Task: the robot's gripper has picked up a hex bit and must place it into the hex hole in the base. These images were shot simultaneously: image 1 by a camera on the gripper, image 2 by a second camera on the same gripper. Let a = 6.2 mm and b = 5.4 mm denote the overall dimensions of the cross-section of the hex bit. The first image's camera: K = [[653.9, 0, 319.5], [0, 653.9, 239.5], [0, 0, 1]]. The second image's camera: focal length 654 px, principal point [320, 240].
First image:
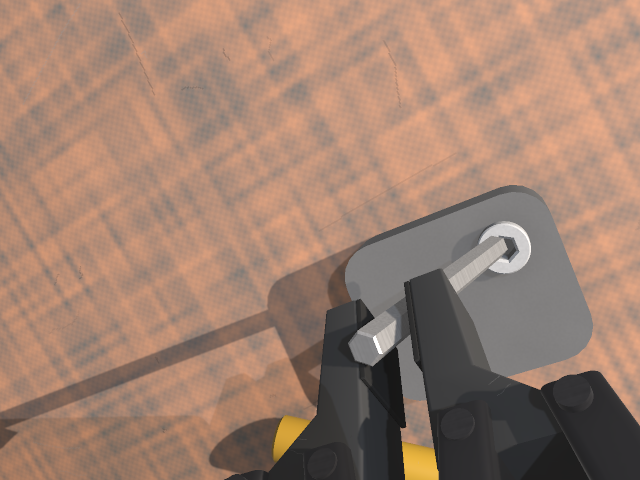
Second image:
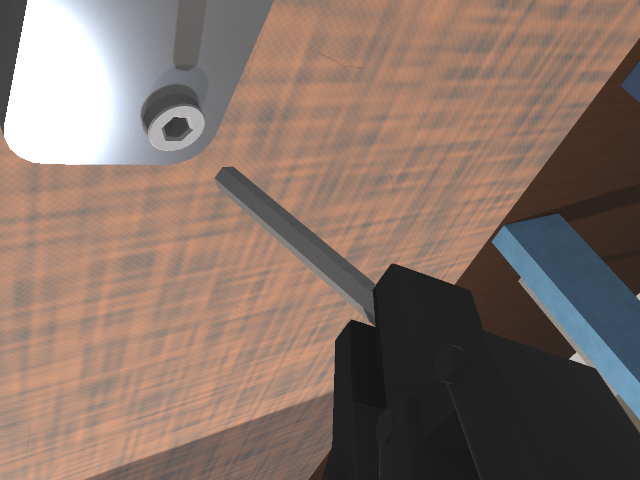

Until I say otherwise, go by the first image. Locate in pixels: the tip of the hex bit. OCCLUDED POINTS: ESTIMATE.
[496, 246]
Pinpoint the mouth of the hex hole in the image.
[503, 249]
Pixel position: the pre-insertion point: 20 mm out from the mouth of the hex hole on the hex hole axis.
[504, 266]
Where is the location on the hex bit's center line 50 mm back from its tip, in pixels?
[424, 302]
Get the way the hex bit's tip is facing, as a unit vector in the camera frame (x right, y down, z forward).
[0.50, -0.21, 0.84]
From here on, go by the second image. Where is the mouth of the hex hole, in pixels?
[177, 129]
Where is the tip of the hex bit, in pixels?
[224, 176]
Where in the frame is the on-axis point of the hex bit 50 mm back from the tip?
[368, 298]
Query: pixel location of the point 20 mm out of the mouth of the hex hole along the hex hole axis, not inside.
[210, 185]
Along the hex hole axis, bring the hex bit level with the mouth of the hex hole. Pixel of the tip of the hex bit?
[196, 129]
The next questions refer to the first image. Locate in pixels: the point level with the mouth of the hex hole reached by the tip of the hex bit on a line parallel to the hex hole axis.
[496, 233]
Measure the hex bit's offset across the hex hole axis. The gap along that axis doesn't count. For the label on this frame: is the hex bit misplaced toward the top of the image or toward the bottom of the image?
Top
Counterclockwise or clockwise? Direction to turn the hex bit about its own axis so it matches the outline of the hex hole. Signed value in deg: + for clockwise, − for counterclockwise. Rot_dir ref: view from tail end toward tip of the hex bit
+0.8
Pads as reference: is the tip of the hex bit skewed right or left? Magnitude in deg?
Right, 14.2°
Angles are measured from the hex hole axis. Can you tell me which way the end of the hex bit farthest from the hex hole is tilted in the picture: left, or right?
Left
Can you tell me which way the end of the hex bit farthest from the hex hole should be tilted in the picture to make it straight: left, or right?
Right
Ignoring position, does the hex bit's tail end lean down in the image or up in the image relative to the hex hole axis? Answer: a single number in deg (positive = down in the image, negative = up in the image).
+1.5
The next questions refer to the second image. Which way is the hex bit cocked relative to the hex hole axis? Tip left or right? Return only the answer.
Left
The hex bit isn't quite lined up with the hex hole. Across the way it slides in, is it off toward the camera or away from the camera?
away
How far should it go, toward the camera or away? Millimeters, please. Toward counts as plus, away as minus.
+3 mm
